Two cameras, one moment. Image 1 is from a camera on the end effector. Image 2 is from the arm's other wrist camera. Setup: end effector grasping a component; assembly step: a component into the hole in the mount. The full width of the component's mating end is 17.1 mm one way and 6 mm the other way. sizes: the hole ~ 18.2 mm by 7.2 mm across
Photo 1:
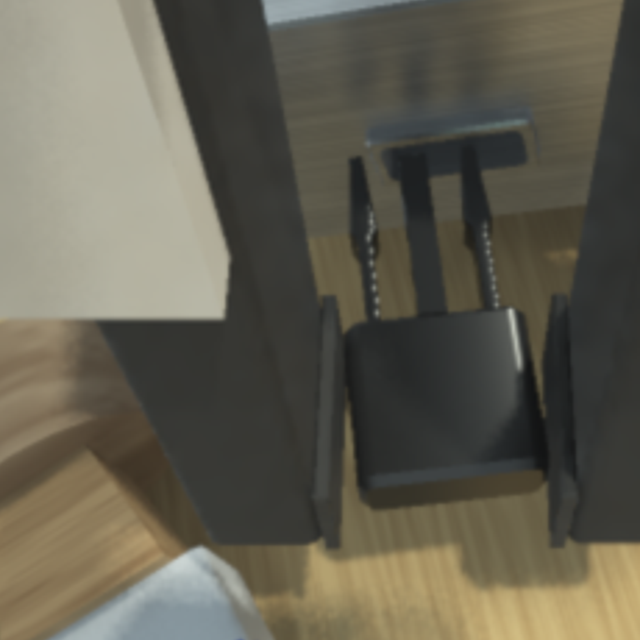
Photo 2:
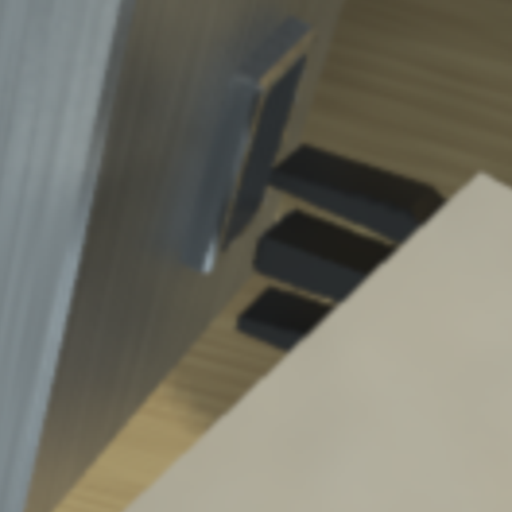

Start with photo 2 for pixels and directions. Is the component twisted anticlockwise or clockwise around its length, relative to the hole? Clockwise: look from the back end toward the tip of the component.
clockwise
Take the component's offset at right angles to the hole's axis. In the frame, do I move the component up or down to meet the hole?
up
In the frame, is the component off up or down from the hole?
down
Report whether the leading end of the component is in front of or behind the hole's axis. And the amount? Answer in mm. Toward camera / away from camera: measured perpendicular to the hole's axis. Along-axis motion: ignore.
0.7 mm behind
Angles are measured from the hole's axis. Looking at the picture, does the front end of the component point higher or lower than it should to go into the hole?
lower
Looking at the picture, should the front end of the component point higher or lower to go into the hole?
higher
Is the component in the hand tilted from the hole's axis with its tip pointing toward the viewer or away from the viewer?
away
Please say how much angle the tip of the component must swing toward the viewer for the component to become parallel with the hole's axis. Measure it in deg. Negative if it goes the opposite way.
5
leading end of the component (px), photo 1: [412, 166]
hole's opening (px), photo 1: [454, 156]
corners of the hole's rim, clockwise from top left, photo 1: [377, 149], [521, 129], [529, 164], [391, 182]
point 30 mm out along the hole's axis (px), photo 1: [455, 370]
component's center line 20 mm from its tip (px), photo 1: [430, 306]
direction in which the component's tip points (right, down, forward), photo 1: [-0.12, -0.92, 0.38]
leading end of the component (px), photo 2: [269, 237]
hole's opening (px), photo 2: [262, 155]
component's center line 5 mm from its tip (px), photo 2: [331, 260]
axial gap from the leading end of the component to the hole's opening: 3.2 mm
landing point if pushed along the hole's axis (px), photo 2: [230, 218]
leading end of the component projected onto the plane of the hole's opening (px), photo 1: [412, 145]
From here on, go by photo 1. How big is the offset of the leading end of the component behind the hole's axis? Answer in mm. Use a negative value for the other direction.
-2.3
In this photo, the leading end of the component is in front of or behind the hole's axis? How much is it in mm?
2.3 mm in front
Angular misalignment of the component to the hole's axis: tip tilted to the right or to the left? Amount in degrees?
7° left
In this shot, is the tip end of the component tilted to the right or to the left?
It's tilted to the left.
